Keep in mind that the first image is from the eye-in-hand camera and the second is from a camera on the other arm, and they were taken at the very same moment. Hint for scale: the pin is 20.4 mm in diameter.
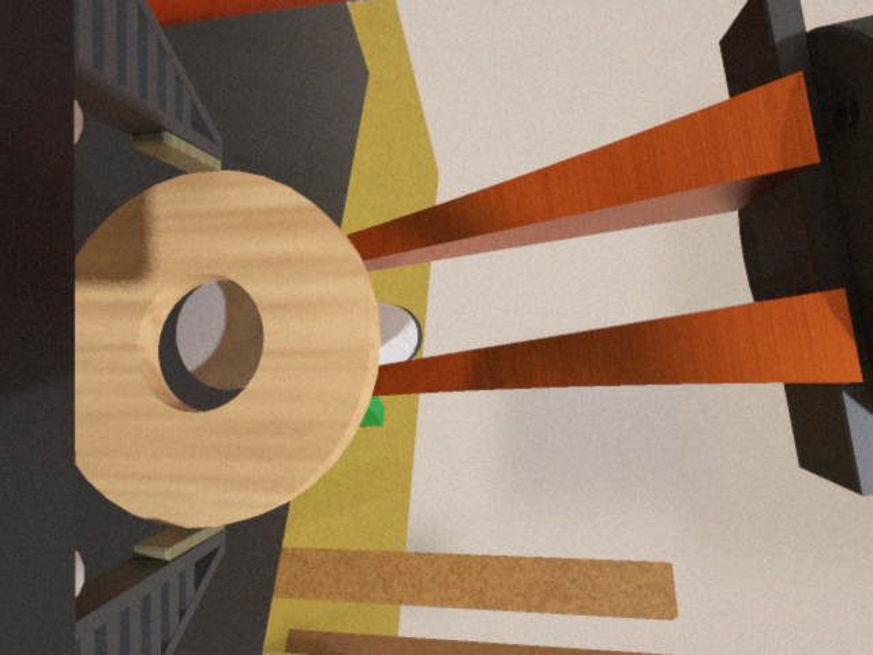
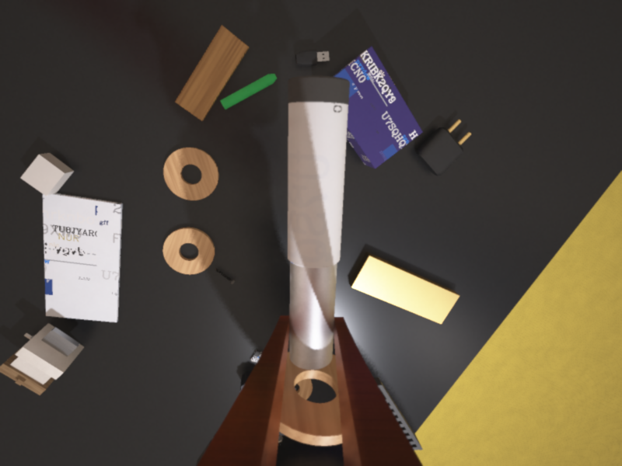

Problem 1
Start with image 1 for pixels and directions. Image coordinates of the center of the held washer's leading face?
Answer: (217, 345)
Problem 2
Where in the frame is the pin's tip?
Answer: (227, 333)
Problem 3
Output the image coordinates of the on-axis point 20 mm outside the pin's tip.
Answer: (157, 332)
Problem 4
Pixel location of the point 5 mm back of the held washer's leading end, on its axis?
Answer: (199, 342)
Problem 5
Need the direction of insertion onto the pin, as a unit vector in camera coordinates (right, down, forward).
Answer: [0.18, 0.02, 0.98]
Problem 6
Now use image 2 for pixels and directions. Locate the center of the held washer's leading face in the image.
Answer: (316, 385)
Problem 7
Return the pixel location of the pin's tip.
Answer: (310, 355)
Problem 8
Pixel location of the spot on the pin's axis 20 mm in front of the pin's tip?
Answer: (309, 389)
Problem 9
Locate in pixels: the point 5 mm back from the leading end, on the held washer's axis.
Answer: (314, 394)
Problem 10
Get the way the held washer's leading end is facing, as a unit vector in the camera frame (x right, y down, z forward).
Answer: [0.15, -0.95, -0.29]
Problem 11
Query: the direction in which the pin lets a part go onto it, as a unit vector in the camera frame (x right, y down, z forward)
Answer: [0.03, -0.96, -0.29]
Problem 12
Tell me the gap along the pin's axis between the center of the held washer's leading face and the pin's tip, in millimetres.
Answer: 12.9 mm
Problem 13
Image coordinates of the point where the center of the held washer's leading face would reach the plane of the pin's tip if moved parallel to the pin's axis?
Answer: (317, 362)
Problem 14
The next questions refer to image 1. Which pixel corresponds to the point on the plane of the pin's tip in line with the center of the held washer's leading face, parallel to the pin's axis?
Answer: (255, 344)
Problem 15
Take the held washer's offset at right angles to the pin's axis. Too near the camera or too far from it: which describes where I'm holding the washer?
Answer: Too near the camera.
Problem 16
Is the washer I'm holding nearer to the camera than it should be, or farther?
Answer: It's nearer than it should be.
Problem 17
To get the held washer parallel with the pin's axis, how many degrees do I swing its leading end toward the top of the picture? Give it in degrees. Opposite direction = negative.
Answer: 7
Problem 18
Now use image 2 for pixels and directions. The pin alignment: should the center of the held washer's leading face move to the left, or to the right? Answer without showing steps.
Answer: Left
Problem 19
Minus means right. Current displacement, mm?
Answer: -3.1 mm
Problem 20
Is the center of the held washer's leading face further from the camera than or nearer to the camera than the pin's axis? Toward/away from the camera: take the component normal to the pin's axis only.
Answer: Nearer
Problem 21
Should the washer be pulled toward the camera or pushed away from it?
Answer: pushed
